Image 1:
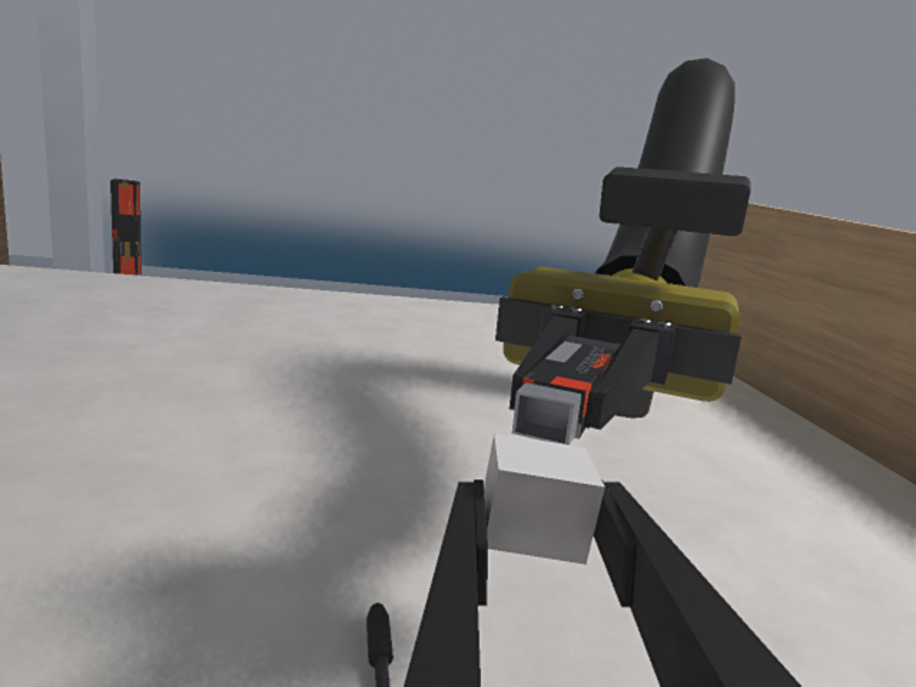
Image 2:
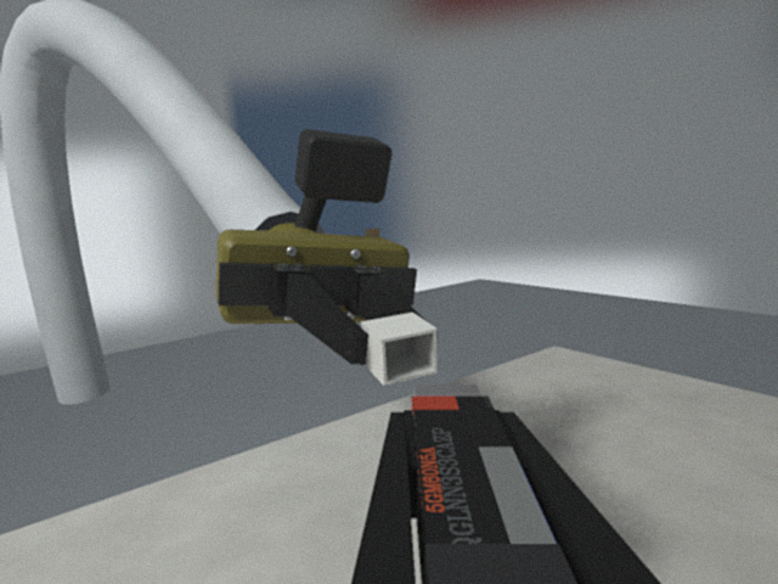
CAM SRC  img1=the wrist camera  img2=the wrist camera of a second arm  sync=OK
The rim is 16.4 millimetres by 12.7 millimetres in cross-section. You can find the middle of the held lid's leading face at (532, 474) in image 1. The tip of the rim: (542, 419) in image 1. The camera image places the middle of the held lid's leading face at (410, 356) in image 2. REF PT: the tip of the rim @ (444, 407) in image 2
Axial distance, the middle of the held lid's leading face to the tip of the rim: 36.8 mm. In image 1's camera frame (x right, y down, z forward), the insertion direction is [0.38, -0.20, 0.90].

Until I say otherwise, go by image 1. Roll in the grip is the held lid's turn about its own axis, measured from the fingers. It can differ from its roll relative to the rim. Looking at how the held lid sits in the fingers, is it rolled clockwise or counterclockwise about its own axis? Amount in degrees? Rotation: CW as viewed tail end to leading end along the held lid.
Clockwise, 10°

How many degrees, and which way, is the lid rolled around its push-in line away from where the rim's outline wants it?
4° clockwise.

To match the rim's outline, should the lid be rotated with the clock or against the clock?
against
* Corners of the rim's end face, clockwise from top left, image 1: (516, 391), (574, 403), (568, 447), (511, 433)
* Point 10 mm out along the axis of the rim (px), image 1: (532, 431)
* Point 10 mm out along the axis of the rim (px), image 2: (441, 392)

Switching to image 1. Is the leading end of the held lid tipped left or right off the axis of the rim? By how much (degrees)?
Left, 22°

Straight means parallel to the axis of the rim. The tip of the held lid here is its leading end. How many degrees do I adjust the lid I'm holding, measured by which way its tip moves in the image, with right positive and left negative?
22°
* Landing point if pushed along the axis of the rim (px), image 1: (569, 421)
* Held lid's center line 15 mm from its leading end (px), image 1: (540, 506)
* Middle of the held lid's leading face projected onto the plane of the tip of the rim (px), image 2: (416, 402)
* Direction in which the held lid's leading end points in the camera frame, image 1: [0.01, -0.21, 0.98]

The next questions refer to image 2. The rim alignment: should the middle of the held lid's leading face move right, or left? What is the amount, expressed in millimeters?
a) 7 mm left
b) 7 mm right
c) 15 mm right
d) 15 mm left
b

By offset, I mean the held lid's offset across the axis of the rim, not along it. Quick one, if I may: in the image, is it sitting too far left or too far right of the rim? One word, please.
left

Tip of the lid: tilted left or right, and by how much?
Right by 21°

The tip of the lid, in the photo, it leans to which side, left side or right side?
right

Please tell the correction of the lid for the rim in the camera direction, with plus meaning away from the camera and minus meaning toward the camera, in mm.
+3 mm
